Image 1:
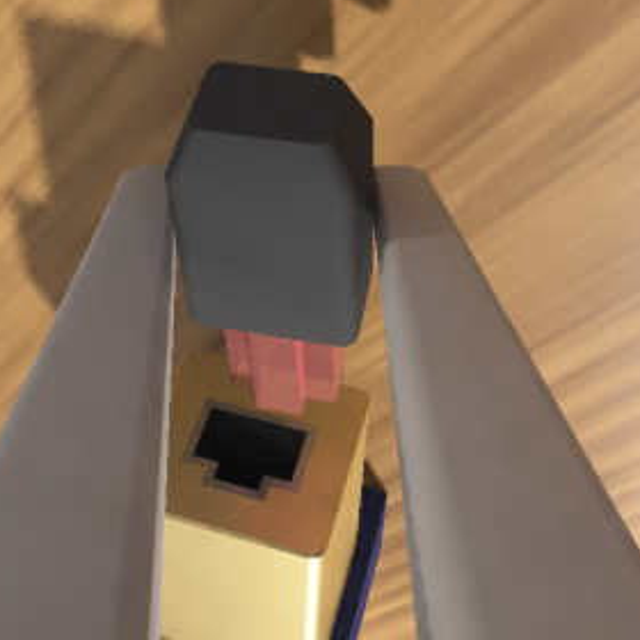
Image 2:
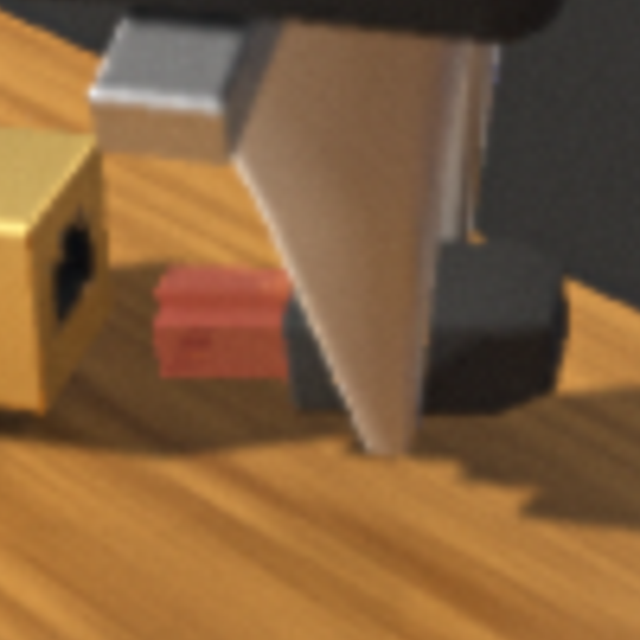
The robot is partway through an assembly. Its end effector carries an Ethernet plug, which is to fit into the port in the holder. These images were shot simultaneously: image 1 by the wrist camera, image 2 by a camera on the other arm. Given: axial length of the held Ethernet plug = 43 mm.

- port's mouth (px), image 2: [73, 272]
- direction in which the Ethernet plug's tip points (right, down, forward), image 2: [-0.97, -0.02, 0.24]
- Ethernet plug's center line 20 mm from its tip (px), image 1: [280, 260]
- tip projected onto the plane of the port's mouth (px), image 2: [63, 309]
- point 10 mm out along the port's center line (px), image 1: [250, 392]
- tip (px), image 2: [169, 321]
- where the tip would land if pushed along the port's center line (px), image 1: [288, 433]
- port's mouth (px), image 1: [250, 443]
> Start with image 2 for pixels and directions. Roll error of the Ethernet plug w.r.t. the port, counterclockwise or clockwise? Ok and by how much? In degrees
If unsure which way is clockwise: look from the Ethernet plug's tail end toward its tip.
4° counterclockwise
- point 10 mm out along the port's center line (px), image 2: [159, 281]
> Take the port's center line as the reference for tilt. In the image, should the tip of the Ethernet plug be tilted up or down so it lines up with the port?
up
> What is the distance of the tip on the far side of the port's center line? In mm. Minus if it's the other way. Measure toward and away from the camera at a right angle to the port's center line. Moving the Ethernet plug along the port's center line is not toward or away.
-2
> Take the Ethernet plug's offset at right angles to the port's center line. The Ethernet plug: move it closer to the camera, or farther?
Farther
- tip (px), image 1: [289, 370]
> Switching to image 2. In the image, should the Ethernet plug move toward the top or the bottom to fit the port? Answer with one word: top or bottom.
top
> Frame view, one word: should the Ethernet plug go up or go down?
up
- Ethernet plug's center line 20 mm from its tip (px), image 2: [349, 324]
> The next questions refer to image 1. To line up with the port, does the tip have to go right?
no
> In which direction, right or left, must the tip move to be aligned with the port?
left
